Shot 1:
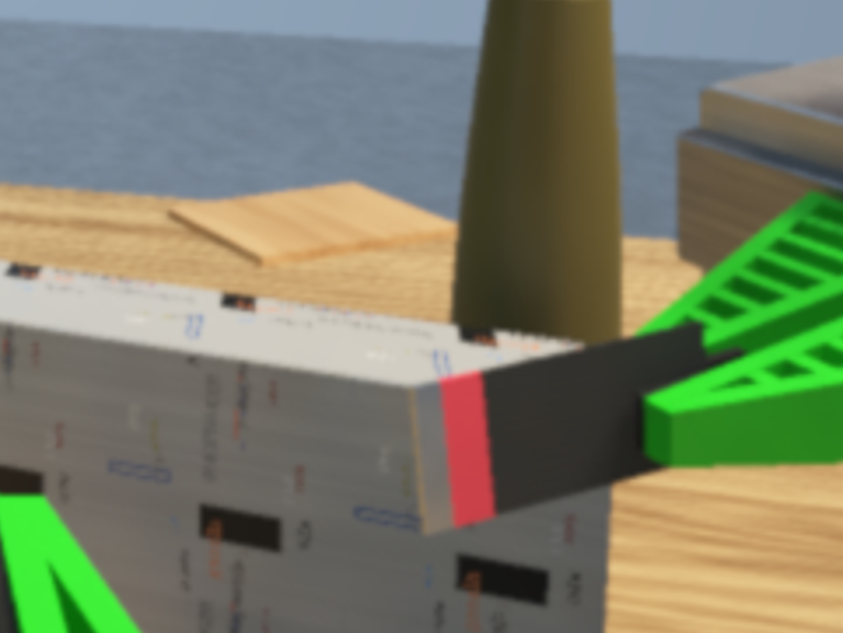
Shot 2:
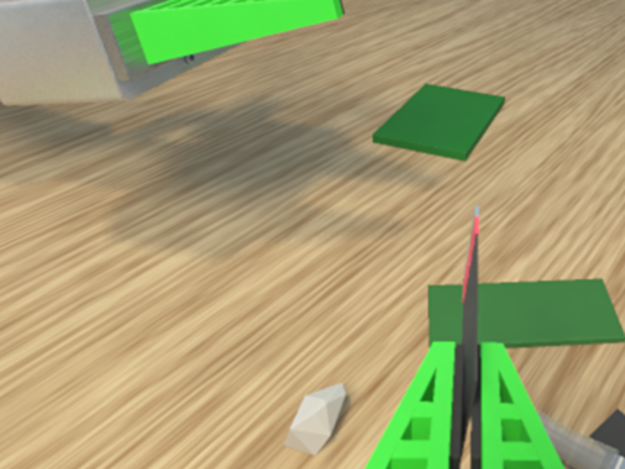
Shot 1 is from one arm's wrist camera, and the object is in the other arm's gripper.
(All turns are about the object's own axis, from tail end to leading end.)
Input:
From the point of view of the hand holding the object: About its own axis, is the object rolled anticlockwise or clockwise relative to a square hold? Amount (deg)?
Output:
clockwise, 8°

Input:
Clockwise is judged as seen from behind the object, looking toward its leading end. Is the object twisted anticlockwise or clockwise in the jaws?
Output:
clockwise

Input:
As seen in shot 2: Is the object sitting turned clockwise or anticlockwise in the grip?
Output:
clockwise
